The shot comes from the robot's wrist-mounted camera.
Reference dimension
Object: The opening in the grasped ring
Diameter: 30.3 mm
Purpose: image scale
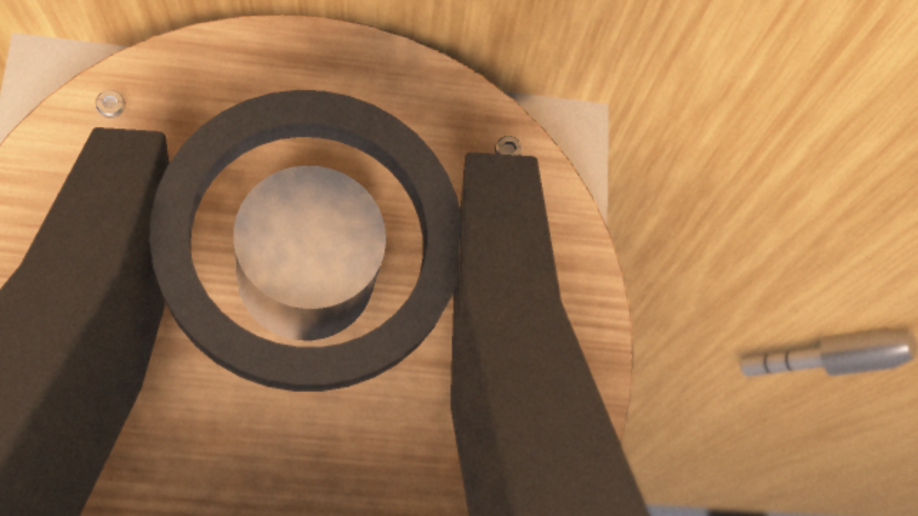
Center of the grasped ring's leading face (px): (308, 243)
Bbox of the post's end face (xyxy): [233, 165, 385, 308]
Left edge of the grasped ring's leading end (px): (154, 225)
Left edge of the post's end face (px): (234, 226)
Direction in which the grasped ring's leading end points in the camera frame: [-0.14, 0.30, 0.94]
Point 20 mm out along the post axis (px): (316, 182)
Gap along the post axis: 9 mm
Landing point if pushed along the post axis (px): (306, 264)

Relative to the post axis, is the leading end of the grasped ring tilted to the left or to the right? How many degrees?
0 degrees

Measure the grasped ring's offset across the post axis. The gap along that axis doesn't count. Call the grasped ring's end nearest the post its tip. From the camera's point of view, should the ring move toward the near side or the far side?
Toward the far side.
